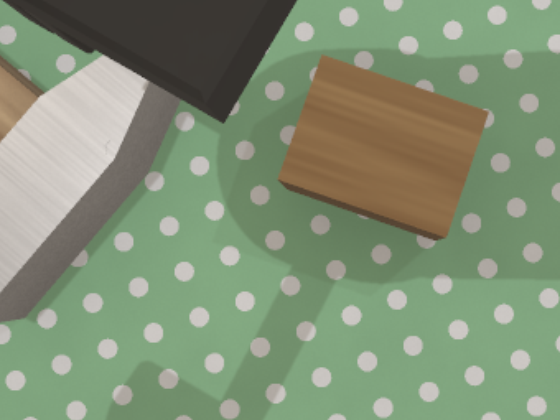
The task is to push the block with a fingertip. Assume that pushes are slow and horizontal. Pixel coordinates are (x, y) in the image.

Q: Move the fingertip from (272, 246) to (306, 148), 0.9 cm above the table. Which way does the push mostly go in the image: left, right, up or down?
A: up

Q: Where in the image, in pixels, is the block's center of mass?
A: (381, 152)

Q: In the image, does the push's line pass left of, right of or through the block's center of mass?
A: Left of it

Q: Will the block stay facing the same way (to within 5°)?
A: No
